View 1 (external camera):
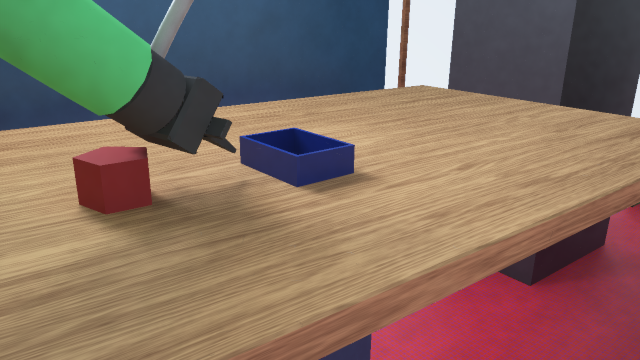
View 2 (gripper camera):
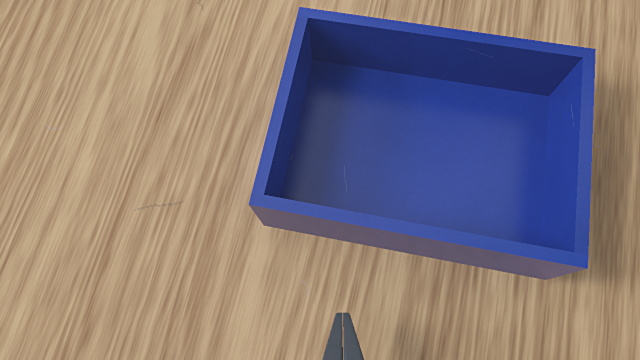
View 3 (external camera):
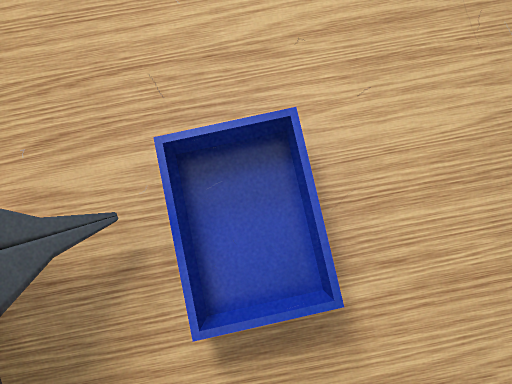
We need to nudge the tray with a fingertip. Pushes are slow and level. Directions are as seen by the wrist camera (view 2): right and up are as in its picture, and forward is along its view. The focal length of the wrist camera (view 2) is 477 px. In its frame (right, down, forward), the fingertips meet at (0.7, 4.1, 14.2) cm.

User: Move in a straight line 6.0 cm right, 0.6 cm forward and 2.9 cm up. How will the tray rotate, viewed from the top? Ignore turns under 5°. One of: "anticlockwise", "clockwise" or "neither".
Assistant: anticlockwise

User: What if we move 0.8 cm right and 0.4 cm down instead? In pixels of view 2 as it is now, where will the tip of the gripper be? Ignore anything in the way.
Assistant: (370, 331)

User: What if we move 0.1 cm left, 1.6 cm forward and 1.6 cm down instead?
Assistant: (337, 351)

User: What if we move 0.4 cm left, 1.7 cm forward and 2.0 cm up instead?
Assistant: (328, 243)
